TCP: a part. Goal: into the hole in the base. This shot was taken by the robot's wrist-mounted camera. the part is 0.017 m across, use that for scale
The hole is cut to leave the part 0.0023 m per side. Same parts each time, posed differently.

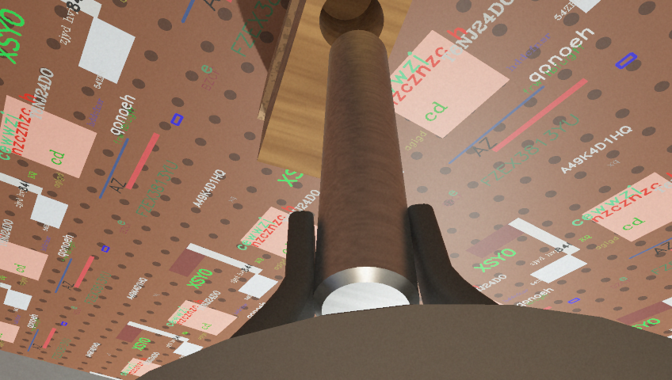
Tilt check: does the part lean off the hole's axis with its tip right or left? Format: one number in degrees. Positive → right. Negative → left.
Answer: +4.2

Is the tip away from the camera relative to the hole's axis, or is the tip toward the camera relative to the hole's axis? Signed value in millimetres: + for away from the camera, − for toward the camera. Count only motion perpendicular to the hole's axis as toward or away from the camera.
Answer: +2.2

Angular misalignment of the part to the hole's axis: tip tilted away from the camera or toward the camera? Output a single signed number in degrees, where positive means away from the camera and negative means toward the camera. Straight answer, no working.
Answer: -4.7

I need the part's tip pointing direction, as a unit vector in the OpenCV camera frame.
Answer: [0.02, -0.62, 0.78]

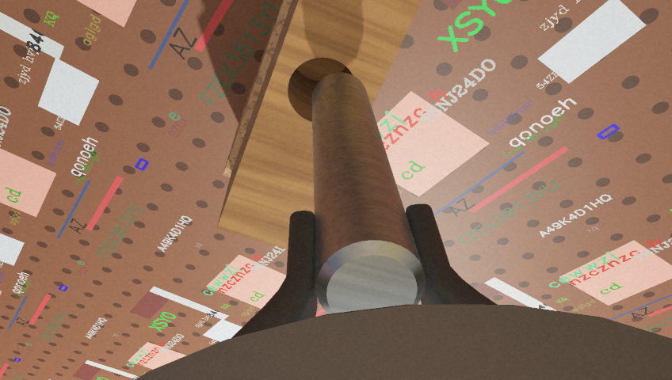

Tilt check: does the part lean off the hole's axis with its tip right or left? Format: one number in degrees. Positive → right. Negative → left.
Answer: -0.6

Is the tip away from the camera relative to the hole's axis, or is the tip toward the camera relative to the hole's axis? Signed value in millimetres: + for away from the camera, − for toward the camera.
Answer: +0.9

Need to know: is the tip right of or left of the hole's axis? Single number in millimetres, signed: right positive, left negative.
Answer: +5.1

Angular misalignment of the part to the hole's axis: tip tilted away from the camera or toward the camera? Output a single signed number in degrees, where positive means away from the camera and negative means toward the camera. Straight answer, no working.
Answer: +3.0

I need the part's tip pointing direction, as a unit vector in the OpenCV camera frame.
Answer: [-0.05, -0.47, 0.88]

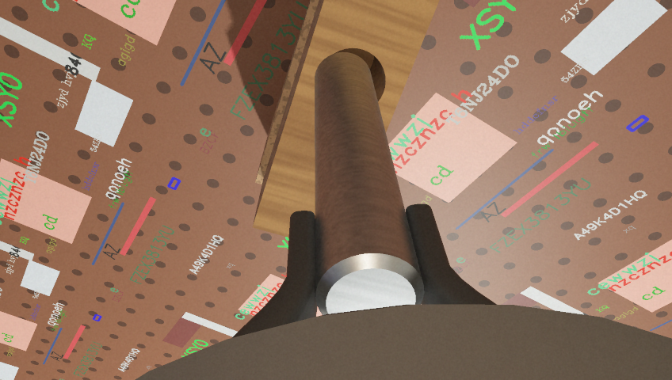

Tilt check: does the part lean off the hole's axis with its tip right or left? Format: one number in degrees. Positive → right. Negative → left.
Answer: -0.5

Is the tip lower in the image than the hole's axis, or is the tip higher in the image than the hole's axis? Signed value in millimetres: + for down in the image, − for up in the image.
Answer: -4.0

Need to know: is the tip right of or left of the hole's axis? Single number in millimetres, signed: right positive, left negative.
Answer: -3.4

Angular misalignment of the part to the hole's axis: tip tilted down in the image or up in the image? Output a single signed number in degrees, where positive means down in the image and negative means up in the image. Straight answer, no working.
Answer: -6.8

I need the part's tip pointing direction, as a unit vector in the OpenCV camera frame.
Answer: [-0.04, -0.54, 0.84]

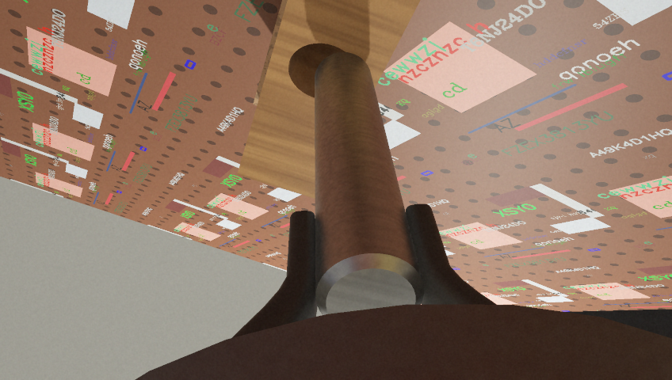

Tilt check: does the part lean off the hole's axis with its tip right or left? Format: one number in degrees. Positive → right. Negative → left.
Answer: -6.0

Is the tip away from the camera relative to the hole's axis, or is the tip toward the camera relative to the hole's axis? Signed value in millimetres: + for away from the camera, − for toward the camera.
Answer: -1.9

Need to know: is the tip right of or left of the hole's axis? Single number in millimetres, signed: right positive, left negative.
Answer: +6.1

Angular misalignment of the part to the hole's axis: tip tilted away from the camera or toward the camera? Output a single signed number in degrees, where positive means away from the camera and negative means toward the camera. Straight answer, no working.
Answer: +20.0

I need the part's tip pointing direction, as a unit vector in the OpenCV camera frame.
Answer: [-0.04, -0.54, 0.84]

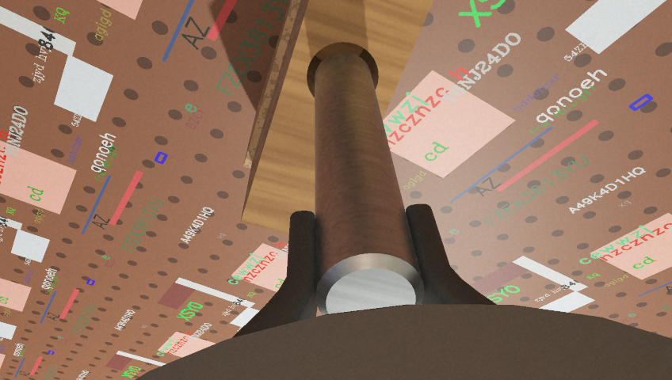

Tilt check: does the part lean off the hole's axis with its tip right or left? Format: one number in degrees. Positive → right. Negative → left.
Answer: 0.0

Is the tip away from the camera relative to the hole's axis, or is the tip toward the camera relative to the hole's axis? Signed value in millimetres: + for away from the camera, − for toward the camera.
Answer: 0.0

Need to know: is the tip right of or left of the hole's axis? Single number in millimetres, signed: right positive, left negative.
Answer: 0.0

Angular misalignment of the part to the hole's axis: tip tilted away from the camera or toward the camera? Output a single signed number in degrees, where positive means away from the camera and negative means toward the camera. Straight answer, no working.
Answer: 0.0

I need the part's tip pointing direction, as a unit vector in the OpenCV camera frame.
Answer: [-0.04, -0.54, 0.84]

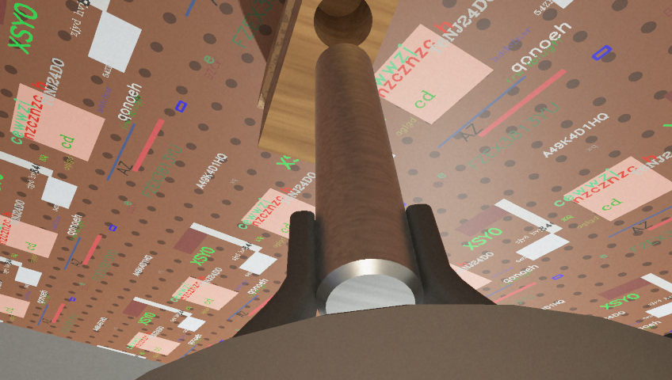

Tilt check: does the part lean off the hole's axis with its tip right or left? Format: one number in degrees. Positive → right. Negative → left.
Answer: +0.3

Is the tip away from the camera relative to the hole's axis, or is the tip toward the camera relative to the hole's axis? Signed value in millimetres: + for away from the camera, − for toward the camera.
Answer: -0.7

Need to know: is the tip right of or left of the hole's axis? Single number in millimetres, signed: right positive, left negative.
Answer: -1.9

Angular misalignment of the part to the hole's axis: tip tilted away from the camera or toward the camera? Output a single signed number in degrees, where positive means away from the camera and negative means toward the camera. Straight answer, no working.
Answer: 0.0

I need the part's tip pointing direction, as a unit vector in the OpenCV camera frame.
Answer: [-0.03, -0.58, 0.82]

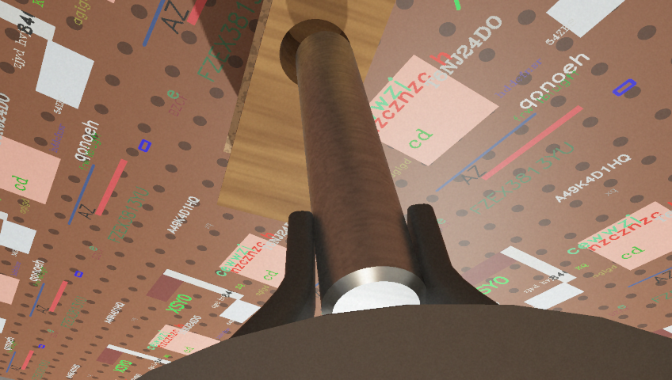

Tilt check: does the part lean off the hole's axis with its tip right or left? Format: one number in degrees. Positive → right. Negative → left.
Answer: -3.8

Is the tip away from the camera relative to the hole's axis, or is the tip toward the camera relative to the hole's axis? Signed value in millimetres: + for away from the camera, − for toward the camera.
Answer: -0.6

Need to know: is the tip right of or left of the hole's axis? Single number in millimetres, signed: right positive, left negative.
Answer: +2.5

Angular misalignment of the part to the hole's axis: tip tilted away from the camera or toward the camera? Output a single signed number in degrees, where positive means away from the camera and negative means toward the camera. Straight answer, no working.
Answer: -5.5

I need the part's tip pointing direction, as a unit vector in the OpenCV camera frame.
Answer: [-0.10, -0.62, 0.78]

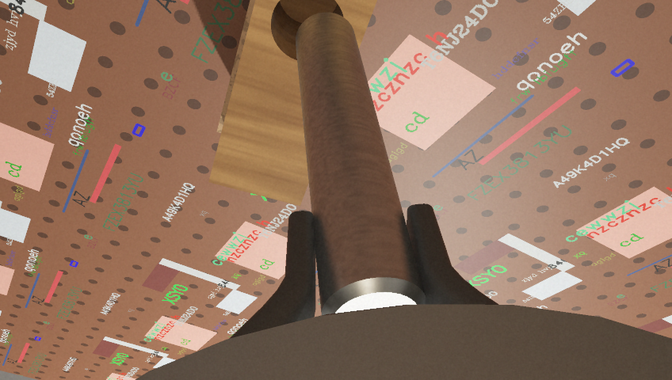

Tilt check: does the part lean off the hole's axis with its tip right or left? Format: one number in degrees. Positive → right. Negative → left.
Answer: -3.8

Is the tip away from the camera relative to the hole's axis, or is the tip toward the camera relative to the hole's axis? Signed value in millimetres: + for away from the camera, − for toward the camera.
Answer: +1.6

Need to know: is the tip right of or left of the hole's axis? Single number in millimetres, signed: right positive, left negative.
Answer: +4.9

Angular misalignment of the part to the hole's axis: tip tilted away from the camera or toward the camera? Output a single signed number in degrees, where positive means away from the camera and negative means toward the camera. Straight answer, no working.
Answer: -10.0

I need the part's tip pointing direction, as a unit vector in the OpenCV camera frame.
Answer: [-0.10, -0.68, 0.73]
